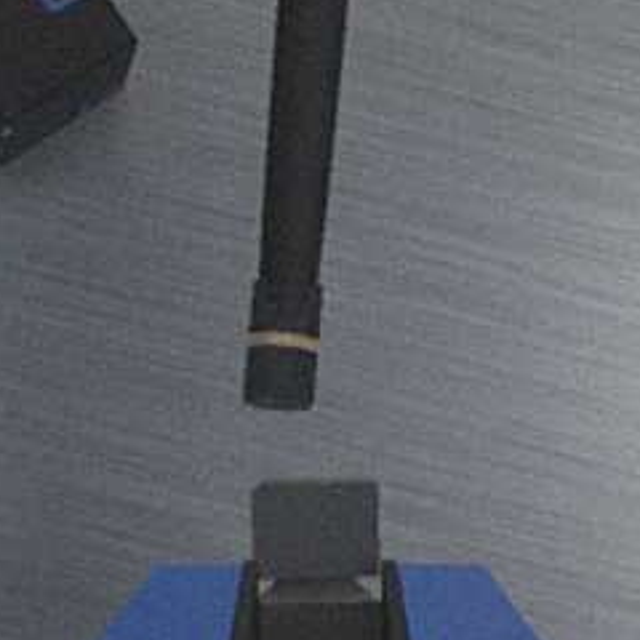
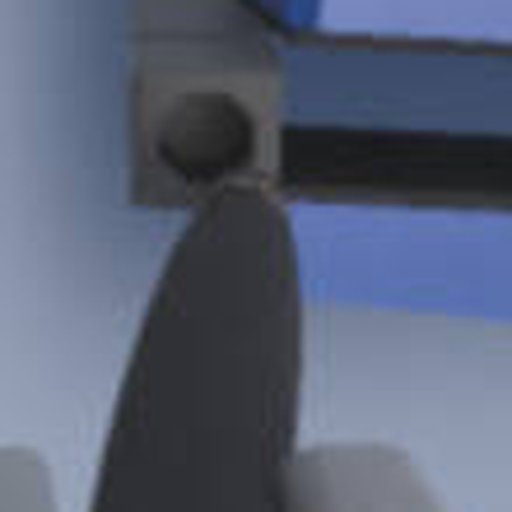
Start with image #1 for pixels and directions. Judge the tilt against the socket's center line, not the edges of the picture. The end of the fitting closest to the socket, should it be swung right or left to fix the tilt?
It should be swung right.
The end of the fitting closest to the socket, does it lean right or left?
It leans left.
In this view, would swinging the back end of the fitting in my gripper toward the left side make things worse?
No
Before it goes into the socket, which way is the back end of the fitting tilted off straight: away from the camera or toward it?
The back end is tilted 6° away from the camera.
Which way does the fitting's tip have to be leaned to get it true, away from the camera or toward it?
Away
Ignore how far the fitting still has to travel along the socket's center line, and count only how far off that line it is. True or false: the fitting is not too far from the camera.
True
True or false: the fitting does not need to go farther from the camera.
False
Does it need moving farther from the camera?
Yes.
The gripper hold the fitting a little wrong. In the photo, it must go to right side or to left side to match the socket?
Right side
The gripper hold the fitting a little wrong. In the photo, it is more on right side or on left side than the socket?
Left side
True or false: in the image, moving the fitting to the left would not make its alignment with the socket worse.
False
